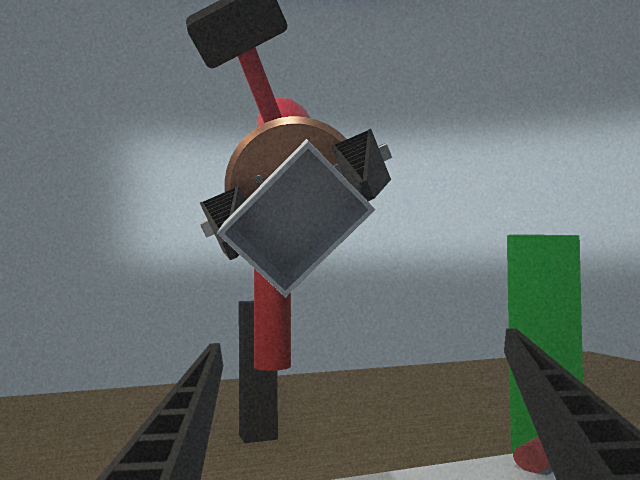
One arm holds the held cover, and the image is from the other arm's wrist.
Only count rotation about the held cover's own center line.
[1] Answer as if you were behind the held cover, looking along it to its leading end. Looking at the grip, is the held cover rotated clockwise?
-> Yes
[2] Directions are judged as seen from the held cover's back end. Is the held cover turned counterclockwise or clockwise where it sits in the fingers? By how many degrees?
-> 22 deg clockwise
